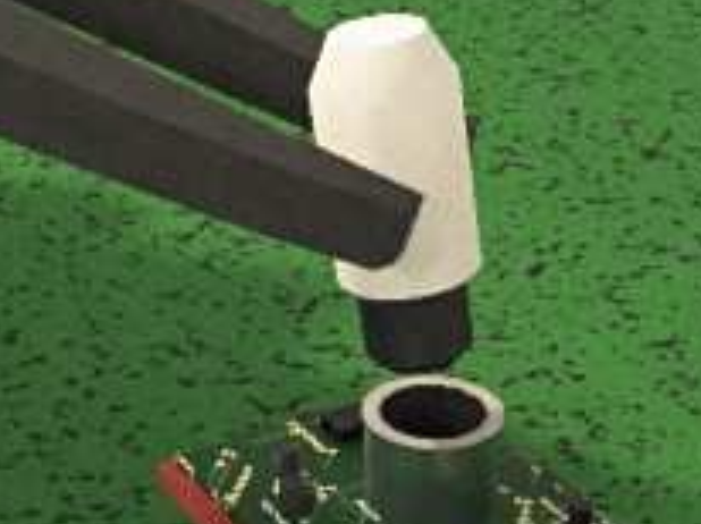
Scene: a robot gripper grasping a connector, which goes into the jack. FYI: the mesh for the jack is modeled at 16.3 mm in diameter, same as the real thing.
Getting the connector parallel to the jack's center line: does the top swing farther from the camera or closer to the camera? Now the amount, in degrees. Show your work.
If it were straight, the connector would be seen about 61° from end-on
It's seen about 64° from end-on
Its top leans 64 - 61 = 3° farther from the camera, so its leading end points closer to the camera
=> 3 degrees closer
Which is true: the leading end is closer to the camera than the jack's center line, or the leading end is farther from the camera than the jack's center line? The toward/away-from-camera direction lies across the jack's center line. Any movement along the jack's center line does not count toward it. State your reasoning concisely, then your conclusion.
Leading end at x=421, y=357, jack at x=433, y=411
Gap along the axis ≈ 11.8 mm
Pushed straight in, it lands at x=418, y=427
Its miss has a component of 17.2 px closer to the camera
Scale that way ≈ 3.49 px/mm
Offset = 17.2 / 3.49 = 4.9 mm
=> closer
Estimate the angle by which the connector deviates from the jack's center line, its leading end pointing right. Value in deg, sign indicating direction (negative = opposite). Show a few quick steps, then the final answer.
Leading end at x=421, y=357
30 mm back along its center line: x=394, y=160
If it were straight, that would be at x=429, y=163
The difference has a component of 34.7 px left
At about 7.4 px/mm, that's 34.7 / 7.4 = 4.7 mm
Its top leans asin(4.7 / 30) = 9° that way, so its leading end points right
=> 9
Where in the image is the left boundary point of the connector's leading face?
x=383, y=361
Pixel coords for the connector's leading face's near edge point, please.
x=420, y=374
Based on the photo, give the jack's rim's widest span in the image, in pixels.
109
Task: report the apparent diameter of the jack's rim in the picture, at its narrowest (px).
56
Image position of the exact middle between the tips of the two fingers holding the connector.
x=437, y=196
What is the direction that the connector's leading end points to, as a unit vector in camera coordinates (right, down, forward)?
[0.12, 0.88, 0.46]
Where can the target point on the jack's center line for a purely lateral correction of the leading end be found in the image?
x=436, y=341
